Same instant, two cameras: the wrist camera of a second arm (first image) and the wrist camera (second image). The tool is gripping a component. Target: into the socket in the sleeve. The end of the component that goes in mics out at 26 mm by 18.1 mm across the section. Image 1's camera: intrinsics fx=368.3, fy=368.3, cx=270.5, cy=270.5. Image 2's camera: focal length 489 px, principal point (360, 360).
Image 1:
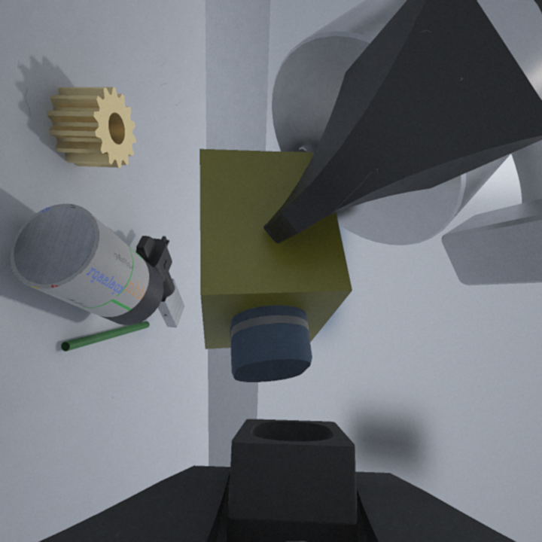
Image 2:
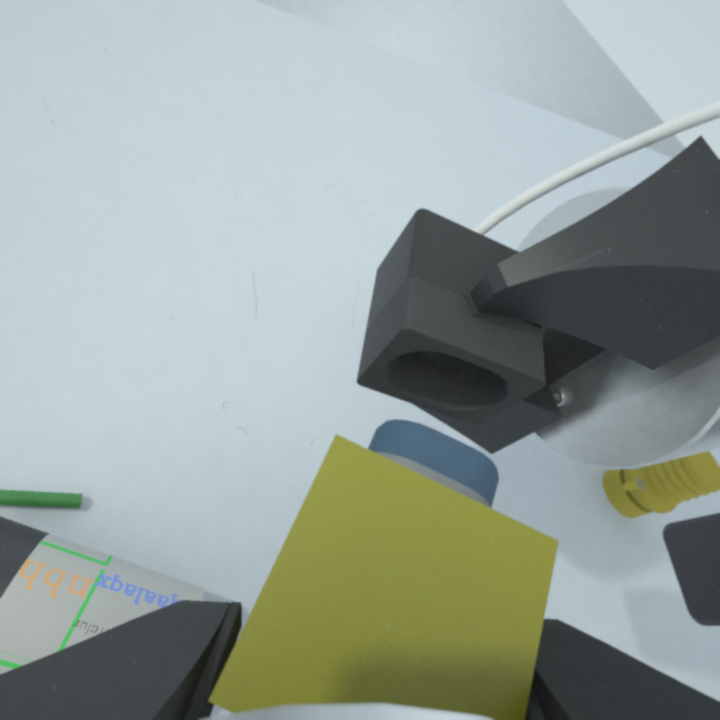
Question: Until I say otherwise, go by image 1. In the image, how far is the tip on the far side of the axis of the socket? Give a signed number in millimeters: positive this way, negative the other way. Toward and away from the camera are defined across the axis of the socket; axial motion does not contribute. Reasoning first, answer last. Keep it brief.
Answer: Image 1: tip at (271, 372), socket at (291, 430)
Image 2: tip at (437, 451), socket at (446, 383)
Let g be the gap along the axis, d the offset away from image 1's camera, and s the offset to the right in image 1
s ≈ -5.0 mm
In image 1 it looks 12.4 mm out along the axis: 0.99 g + 0.16 d = 12.4
In image 2 it looks -0.9 mm across the axis (right is positive): -0.88 d + 0.48 s = -0.9
Solving: g = 12.8 mm, d = -1.7 mm
=> -1.7

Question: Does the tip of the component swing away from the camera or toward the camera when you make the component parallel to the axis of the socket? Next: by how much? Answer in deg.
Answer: 12° away

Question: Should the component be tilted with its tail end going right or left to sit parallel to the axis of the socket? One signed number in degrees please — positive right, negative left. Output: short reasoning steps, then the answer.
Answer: Tip at (271, 372)
50 mm back along its center line: (255, 201)
If it were straight, that would be at (275, 179)
The difference has a component of 21.5 px left
At about 3.54 px/mm, that's 21.5 / 3.54 = 6.1 mm
Its tail end leans asin(6.1 / 50) = 7° that way, so its tip points right
=> 7

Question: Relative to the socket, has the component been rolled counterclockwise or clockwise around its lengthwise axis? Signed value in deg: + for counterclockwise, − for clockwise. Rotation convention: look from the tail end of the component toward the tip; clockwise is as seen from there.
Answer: 10

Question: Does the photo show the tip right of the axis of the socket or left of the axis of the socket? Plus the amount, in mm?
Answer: 5.0 mm left

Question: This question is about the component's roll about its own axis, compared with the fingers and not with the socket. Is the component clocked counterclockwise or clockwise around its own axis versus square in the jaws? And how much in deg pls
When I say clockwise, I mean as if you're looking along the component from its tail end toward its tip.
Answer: 12° clockwise

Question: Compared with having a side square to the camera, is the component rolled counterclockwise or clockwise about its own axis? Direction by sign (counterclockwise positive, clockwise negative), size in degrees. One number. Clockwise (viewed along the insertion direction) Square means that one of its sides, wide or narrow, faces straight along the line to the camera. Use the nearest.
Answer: 9
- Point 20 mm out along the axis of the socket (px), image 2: (440, 475)
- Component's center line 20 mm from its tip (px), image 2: (403, 547)
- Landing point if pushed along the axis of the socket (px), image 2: (441, 396)
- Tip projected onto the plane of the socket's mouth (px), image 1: (269, 430)
